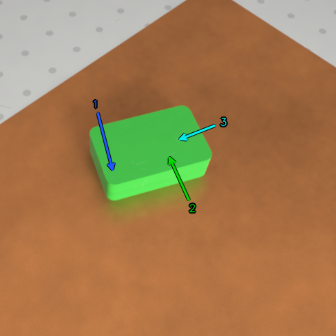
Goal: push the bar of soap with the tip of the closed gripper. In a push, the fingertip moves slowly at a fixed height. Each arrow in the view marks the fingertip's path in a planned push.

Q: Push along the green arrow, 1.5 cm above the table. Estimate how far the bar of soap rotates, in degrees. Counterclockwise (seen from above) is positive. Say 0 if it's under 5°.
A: 23
